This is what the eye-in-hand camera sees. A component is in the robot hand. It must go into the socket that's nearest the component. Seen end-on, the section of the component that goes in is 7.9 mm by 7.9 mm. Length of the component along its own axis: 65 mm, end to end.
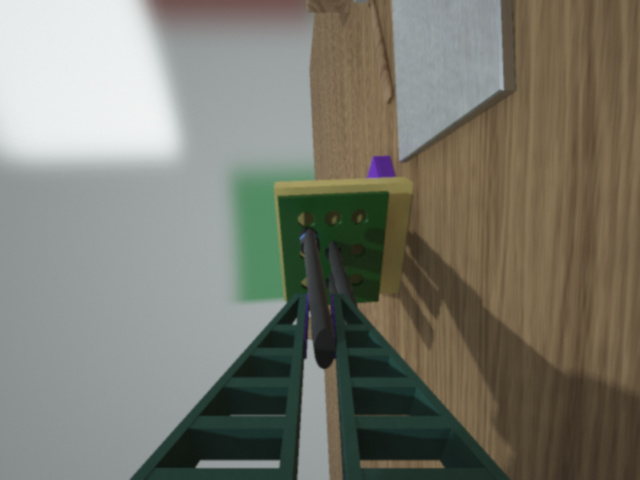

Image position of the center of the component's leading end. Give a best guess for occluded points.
x=308, y=234
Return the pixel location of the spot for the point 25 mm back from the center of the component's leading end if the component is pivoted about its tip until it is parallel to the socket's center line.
x=312, y=263
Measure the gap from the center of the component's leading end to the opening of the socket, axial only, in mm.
17.4 mm
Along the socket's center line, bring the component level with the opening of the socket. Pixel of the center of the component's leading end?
x=306, y=220
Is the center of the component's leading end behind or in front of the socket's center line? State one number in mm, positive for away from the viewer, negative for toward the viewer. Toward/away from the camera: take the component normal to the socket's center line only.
0.0
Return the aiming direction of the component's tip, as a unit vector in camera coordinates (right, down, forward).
[-0.10, -0.44, 0.90]
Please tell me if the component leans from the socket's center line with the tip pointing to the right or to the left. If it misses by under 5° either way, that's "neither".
neither
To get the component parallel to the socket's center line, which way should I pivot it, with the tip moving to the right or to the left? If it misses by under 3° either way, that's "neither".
neither
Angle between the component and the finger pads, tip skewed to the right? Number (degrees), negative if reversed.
-6
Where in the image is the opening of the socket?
x=306, y=220
